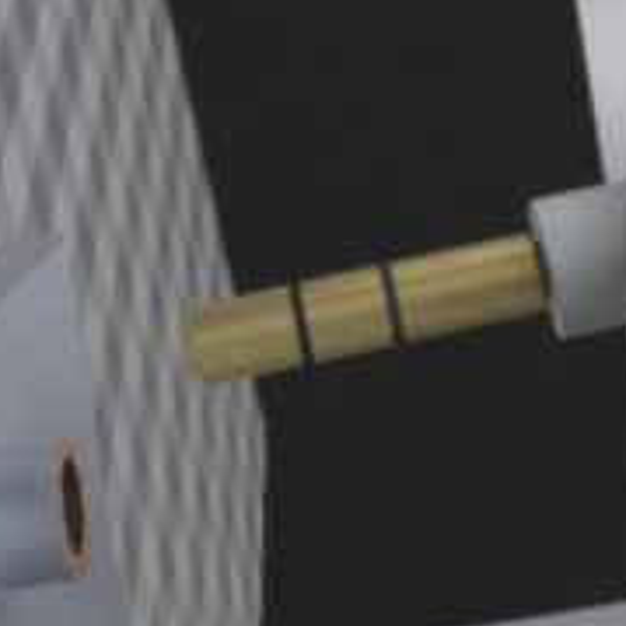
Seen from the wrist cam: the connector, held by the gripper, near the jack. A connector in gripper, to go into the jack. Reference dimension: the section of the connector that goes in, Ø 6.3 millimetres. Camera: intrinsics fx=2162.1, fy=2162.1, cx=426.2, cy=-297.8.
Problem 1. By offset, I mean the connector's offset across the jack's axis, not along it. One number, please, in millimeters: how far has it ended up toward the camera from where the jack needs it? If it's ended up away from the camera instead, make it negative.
-17.1 mm
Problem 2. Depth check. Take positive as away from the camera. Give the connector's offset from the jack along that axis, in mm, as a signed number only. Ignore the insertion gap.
+17.1
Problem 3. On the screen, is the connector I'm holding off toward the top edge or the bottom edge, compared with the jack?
top
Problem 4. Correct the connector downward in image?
Yes
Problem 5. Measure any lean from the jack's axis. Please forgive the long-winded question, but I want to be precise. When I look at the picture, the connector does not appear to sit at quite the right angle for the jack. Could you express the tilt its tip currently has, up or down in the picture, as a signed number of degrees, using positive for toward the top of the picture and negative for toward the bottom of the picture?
-3°
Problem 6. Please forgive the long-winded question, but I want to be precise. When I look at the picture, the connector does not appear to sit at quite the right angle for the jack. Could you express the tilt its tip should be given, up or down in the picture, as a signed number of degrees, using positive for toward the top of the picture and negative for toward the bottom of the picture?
+3°
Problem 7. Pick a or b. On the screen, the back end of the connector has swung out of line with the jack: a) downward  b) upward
b
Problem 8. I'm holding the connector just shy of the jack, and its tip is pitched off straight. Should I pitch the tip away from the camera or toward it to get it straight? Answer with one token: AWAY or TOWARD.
AWAY
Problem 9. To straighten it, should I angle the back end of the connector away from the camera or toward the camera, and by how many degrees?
Toward the camera, 5 degrees
